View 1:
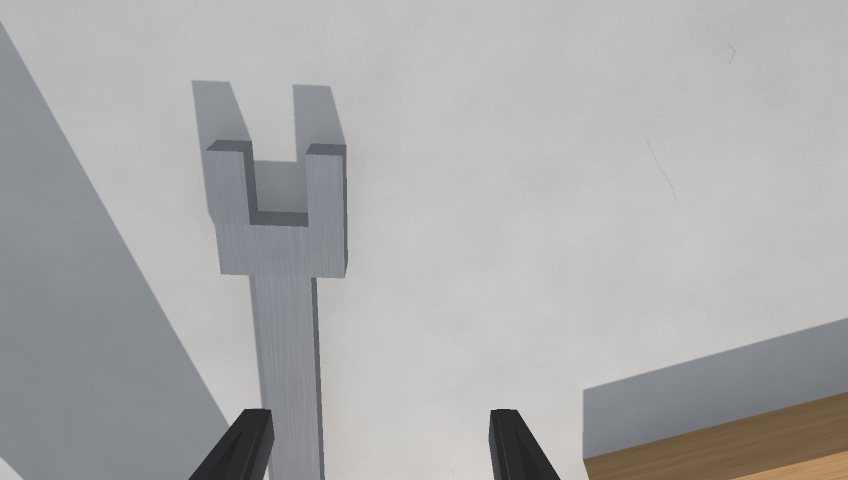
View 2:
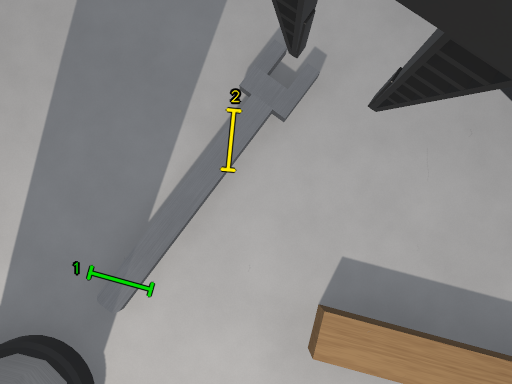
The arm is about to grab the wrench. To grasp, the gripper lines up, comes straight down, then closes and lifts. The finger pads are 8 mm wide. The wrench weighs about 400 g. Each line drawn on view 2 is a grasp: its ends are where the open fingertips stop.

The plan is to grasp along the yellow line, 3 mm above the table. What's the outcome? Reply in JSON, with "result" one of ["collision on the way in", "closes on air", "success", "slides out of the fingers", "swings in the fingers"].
{"result": "collision on the way in"}
